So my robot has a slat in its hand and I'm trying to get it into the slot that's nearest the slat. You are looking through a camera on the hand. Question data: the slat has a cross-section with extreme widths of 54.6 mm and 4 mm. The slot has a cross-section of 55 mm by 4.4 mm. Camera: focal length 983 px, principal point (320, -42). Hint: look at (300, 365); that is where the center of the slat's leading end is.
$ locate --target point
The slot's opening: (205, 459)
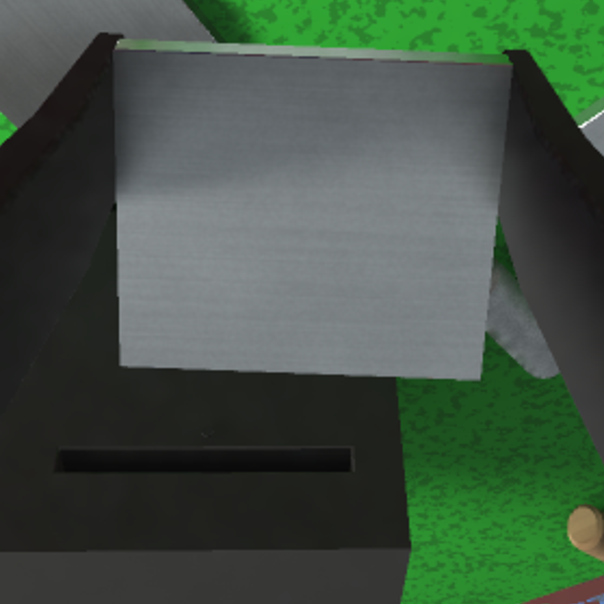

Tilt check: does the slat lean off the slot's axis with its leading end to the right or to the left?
left
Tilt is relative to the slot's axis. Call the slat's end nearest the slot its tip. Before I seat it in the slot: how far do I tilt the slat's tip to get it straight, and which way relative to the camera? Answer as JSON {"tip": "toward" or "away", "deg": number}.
{"tip": "away", "deg": 20}
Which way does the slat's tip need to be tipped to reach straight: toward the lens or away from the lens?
Away from the lens, by 20°.
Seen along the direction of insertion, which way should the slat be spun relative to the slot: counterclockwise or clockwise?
It should be spun counterclockwise.
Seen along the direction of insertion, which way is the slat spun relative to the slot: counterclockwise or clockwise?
It's spun clockwise.
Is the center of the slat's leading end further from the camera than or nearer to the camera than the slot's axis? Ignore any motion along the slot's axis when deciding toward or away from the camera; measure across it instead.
nearer
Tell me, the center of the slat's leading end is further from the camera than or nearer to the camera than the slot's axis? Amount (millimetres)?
nearer, 9 mm
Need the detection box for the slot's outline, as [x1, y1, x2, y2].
[54, 447, 353, 472]
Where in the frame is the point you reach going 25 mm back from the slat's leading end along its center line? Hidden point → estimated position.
(306, 221)
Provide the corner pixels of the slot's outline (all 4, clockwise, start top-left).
(59, 448), (352, 447), (353, 470), (54, 472)
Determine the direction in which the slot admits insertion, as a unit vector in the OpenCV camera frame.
[-0.04, 0.81, 0.59]
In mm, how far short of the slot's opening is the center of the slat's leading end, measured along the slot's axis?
45 mm
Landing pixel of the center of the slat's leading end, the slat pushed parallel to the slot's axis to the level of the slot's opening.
(294, 505)
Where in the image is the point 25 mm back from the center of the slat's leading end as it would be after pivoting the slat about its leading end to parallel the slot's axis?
(304, 264)
